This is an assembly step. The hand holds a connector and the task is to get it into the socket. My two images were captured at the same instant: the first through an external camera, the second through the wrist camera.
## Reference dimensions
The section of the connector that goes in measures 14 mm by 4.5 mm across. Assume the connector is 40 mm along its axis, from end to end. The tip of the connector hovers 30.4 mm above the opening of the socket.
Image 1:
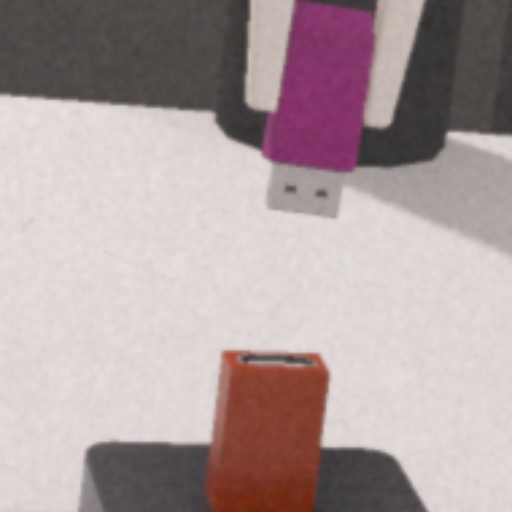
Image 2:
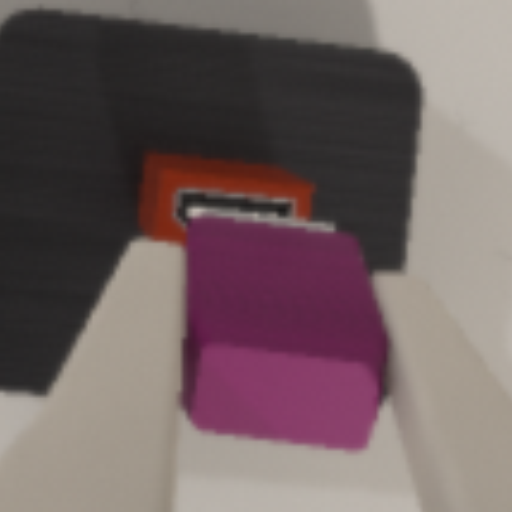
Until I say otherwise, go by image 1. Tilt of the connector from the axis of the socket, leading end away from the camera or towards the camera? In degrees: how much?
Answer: Towards, 12°

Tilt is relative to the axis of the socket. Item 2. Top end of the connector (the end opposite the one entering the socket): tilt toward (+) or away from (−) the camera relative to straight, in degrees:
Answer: -12°

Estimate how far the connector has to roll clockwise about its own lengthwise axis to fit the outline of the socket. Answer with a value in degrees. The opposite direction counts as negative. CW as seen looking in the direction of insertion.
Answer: -1

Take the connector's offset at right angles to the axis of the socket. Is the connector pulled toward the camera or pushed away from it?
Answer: pulled

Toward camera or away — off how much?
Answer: 1.2 mm toward the camera.
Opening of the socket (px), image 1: (276, 360)
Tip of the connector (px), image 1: (300, 212)
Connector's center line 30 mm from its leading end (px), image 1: (325, 57)
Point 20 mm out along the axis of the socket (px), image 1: (288, 261)
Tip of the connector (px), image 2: (265, 235)
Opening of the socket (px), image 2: (233, 217)
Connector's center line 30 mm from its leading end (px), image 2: (279, 347)
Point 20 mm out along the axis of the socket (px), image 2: (256, 237)
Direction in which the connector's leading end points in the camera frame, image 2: [-0.01, -0.15, 0.99]
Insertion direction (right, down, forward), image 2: [-0.12, 0.04, 0.99]
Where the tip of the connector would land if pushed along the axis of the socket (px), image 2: (229, 205)
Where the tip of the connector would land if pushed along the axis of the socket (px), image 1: (281, 362)
